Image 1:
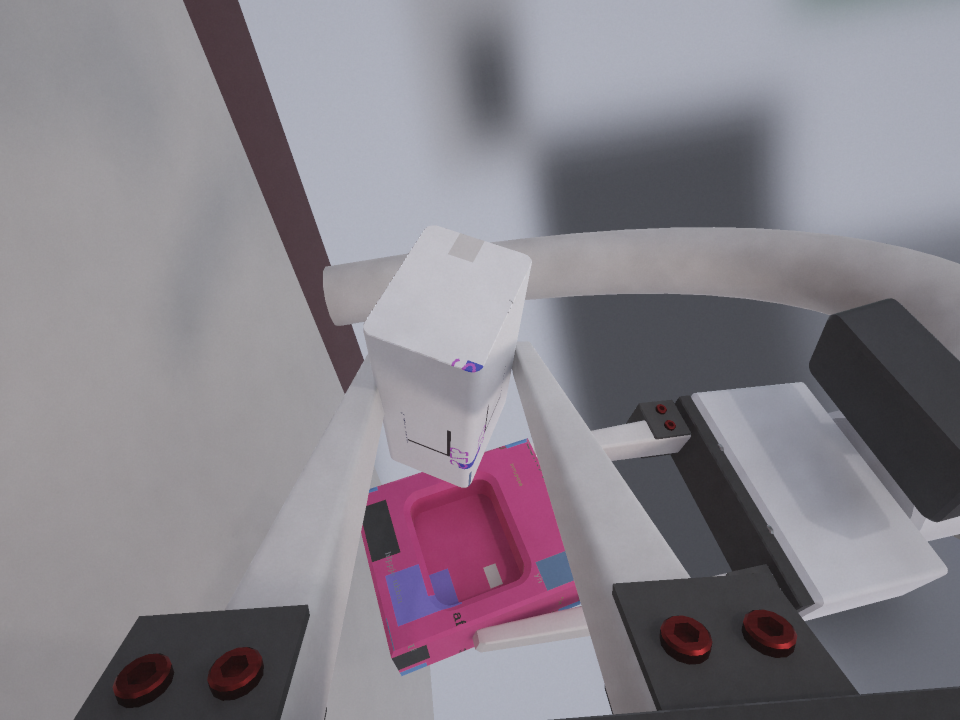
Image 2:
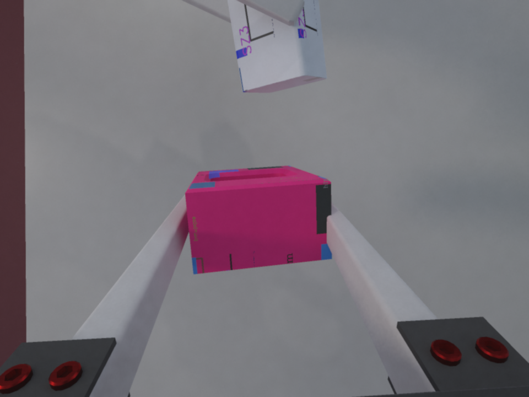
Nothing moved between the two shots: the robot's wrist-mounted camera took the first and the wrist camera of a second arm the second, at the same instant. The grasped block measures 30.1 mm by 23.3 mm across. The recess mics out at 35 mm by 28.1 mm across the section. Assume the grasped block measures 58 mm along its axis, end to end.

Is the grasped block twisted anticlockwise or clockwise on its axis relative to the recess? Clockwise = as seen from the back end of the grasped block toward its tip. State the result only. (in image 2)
clockwise
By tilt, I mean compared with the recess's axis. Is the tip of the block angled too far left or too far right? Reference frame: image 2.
Too far right
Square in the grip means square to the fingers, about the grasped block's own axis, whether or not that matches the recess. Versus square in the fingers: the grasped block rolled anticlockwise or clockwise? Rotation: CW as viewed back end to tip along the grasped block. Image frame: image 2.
clockwise
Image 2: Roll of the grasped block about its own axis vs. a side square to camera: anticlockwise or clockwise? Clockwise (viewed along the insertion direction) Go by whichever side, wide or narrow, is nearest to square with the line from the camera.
clockwise
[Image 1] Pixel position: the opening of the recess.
[465, 535]
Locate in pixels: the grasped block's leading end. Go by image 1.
[449, 426]
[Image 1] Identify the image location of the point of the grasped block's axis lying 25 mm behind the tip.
[450, 380]
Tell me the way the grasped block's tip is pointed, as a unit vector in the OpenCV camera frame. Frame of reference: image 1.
[-0.05, 0.54, 0.84]
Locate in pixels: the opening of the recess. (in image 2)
[249, 174]
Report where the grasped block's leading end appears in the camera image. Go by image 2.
[284, 85]
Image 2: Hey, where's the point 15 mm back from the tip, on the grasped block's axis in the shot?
[279, 47]
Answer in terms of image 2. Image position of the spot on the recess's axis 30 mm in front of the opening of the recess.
[244, 104]
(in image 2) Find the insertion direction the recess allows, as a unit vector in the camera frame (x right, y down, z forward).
[0.05, 0.98, 0.19]
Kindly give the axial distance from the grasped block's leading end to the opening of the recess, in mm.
37 mm
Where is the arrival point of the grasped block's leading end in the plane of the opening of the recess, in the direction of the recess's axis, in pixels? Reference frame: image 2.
[288, 172]
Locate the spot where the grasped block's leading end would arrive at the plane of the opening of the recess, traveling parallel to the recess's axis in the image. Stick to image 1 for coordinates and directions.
[453, 485]
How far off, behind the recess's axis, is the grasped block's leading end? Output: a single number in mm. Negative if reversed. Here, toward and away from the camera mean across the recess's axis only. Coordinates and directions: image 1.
17
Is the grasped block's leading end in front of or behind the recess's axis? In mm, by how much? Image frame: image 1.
behind, 17 mm
